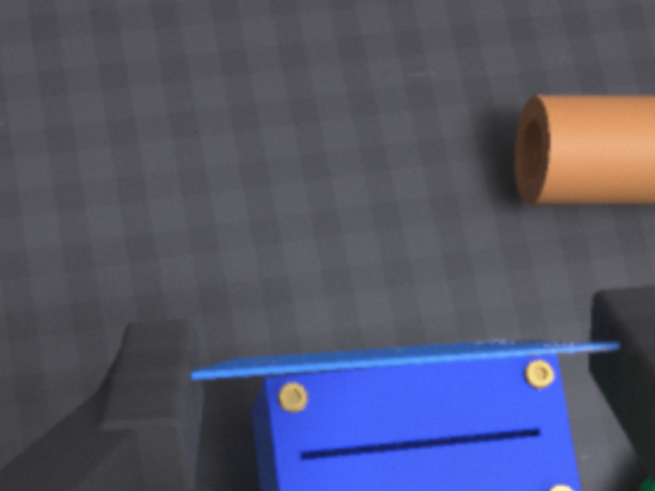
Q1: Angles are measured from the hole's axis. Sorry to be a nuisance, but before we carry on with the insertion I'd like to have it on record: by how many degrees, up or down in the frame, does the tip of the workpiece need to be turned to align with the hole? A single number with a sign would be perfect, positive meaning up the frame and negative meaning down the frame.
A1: -15.9°
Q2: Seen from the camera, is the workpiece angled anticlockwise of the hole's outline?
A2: No
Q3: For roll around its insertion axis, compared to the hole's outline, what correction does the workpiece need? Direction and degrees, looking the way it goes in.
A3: Counterclockwise 2.3°
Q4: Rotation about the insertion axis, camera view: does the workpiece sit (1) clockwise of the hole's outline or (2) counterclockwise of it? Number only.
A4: 1
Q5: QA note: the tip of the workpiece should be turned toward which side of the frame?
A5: Left
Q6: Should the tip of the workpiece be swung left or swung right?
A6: It should be swung left.
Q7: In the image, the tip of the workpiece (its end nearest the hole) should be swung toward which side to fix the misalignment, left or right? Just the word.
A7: left
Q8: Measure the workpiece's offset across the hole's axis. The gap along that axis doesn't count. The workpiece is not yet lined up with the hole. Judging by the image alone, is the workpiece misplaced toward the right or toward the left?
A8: Toward the left
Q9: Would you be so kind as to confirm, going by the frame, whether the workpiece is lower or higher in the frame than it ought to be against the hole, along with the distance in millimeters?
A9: Higher, 13 mm
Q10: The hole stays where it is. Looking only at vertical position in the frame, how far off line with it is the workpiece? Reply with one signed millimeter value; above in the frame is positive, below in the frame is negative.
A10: +13 mm
